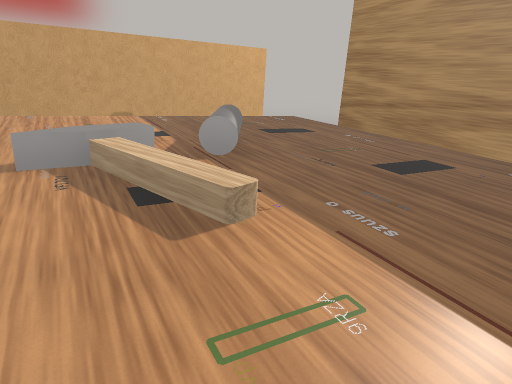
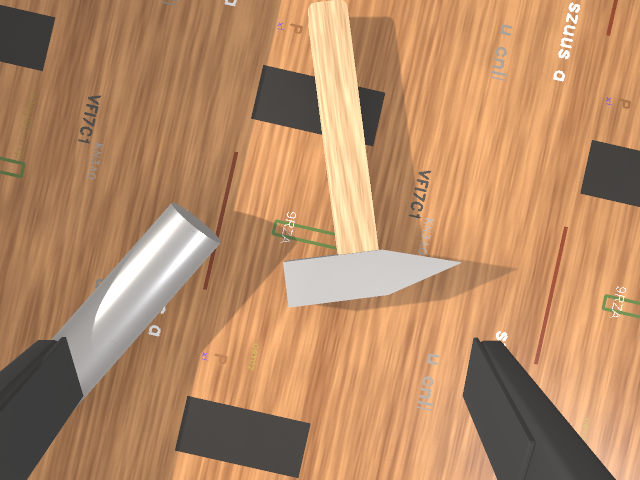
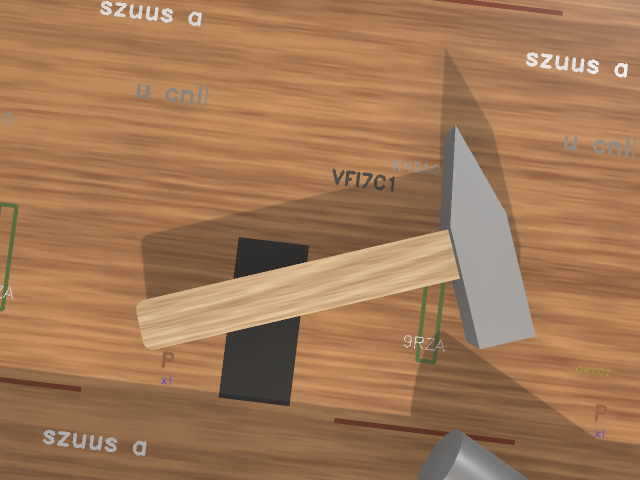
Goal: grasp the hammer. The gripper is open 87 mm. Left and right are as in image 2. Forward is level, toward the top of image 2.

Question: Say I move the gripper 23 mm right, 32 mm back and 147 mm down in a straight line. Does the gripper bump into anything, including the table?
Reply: No
